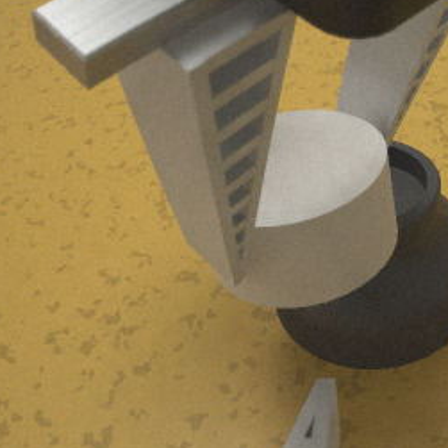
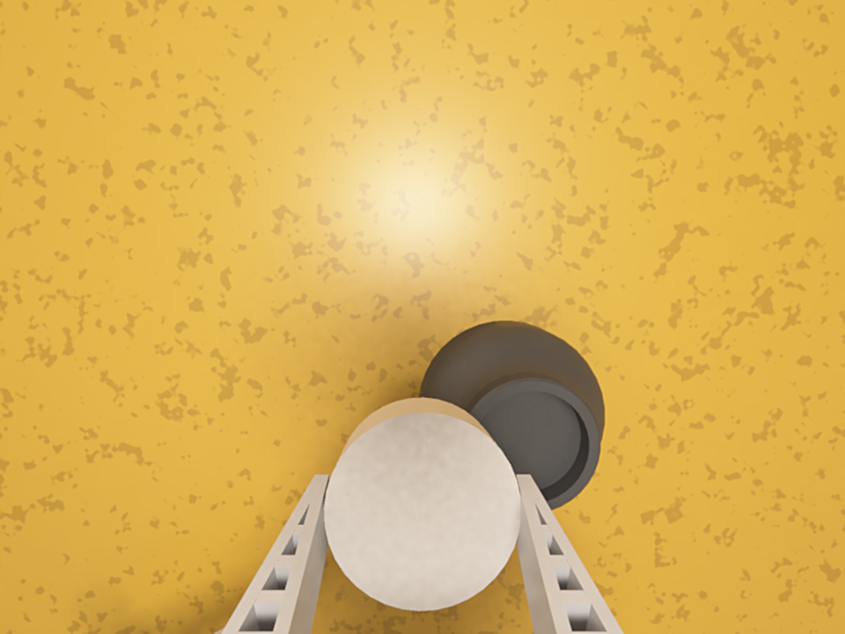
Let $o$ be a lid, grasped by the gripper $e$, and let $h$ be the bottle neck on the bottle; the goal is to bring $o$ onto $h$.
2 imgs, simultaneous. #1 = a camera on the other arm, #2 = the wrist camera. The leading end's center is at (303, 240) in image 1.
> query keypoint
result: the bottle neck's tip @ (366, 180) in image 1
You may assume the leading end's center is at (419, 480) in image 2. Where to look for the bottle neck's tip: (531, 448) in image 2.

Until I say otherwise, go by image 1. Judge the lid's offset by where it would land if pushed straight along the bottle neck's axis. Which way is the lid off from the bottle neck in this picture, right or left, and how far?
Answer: Left, 22 mm
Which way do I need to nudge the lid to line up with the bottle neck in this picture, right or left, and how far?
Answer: Right, 22 mm
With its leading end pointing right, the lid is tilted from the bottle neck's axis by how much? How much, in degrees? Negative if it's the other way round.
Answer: 4
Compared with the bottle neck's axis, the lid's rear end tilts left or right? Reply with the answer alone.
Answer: left
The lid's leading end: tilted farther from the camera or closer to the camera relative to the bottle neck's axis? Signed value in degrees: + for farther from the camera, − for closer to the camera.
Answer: -5
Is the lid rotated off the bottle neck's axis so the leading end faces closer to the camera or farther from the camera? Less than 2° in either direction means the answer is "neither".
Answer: closer
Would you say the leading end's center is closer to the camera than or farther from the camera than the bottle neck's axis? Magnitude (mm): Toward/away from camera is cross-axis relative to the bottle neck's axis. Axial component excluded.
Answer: 34 mm closer
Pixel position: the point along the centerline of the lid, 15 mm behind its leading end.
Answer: (293, 199)
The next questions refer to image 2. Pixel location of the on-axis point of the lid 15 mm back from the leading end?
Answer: (421, 495)
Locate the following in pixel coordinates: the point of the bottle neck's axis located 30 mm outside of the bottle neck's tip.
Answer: (555, 485)
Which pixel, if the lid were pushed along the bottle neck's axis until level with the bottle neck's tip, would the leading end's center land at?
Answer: (419, 469)
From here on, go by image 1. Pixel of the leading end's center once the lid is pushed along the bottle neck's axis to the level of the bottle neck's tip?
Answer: (306, 260)
